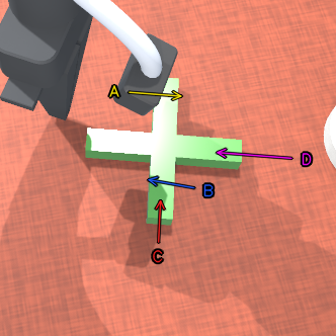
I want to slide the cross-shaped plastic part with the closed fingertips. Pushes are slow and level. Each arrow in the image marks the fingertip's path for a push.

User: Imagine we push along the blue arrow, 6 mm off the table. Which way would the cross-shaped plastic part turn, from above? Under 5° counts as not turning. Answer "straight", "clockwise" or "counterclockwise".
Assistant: clockwise
